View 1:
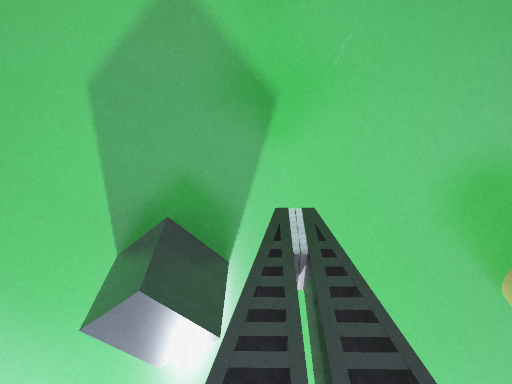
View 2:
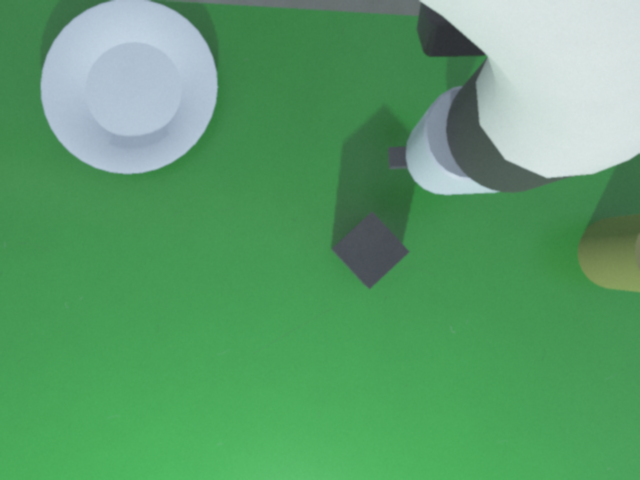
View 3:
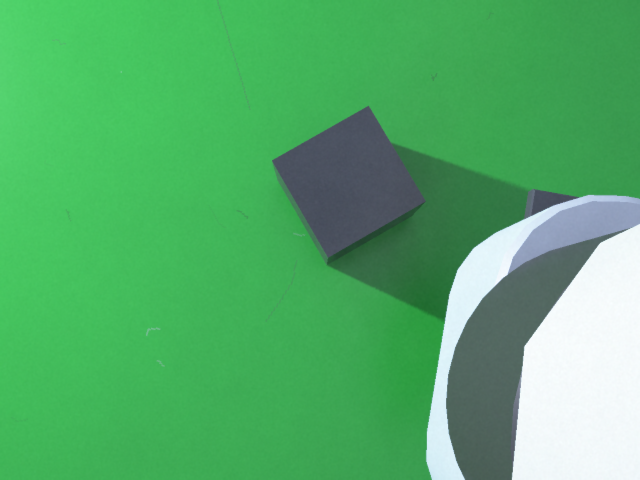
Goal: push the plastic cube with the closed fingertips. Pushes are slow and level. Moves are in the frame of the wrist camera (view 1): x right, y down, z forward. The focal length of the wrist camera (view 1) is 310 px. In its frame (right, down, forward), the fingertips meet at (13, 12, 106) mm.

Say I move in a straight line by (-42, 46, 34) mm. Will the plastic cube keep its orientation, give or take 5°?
No

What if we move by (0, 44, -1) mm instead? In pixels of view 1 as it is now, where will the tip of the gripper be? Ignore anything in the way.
(293, 357)

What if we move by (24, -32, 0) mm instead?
(363, 133)

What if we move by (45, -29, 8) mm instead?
(411, 146)

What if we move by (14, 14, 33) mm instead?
(315, 250)

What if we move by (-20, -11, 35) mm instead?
(241, 194)

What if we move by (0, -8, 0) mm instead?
(293, 202)

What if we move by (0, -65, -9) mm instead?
(297, 23)
